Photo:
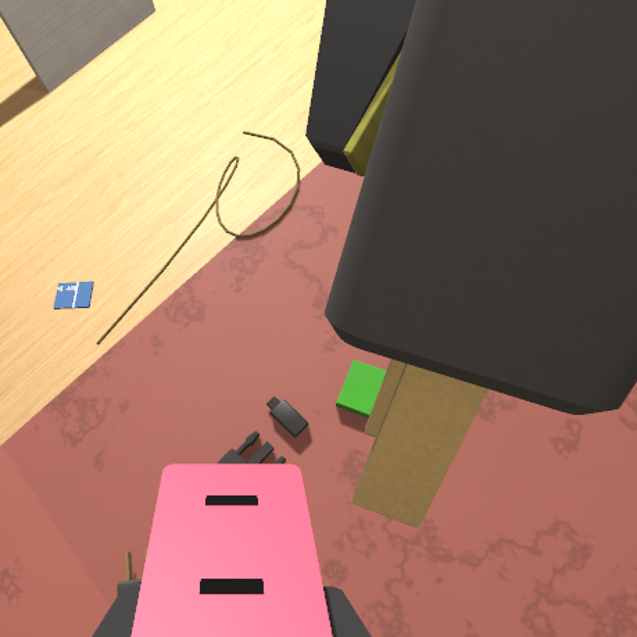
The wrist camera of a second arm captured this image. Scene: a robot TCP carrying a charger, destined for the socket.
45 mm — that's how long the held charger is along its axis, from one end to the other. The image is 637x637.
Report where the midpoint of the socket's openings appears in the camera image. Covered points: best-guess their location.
(231, 539)
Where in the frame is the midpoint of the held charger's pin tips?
(387, 473)
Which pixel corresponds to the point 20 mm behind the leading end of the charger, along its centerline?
(462, 300)
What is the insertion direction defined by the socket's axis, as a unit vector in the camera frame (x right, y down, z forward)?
[0.00, 0.90, 0.44]
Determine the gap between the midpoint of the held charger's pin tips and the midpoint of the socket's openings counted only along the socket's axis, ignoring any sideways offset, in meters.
0.010
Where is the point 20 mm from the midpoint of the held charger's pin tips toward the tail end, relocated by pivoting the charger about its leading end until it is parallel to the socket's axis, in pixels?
(419, 294)
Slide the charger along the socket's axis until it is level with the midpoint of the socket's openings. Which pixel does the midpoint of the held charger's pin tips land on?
(374, 544)
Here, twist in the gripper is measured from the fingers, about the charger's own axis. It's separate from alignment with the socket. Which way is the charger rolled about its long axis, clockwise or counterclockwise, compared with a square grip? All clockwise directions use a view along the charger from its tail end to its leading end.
Counterclockwise
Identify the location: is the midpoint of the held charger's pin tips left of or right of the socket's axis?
Right
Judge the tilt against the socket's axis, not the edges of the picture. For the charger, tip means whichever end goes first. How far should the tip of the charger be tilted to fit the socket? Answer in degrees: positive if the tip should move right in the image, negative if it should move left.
+11°
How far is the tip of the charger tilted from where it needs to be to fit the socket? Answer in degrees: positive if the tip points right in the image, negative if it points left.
-11°
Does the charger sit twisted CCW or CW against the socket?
It sits twisted 19° CW.
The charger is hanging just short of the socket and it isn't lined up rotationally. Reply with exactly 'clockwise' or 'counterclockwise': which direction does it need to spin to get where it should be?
counterclockwise
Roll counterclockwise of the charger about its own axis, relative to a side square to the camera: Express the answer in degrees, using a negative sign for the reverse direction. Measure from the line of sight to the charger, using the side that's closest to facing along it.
10
